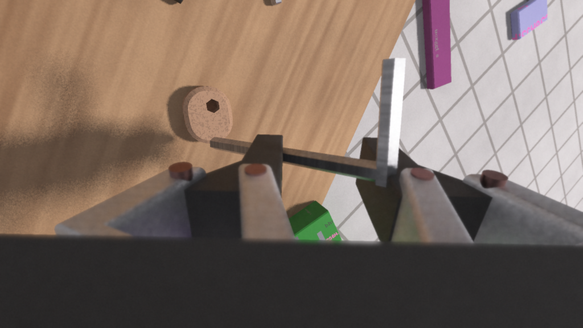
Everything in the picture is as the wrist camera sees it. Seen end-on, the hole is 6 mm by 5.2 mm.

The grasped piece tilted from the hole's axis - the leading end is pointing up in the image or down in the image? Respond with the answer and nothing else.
down
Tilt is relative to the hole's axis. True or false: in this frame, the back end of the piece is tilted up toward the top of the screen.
True
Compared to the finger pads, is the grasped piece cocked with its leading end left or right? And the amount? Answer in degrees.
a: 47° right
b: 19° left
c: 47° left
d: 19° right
c
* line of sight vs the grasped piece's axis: 33°
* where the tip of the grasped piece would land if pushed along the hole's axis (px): (210, 138)
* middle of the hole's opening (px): (212, 106)
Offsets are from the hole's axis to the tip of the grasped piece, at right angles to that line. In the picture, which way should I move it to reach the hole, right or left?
right
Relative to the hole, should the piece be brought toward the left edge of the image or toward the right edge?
It should be brought toward the right edge.
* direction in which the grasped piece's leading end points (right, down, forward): [-0.74, -0.15, 0.66]
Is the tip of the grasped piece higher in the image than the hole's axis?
no
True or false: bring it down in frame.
False
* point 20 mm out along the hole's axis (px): (221, 110)
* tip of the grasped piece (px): (214, 143)
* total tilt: 24°
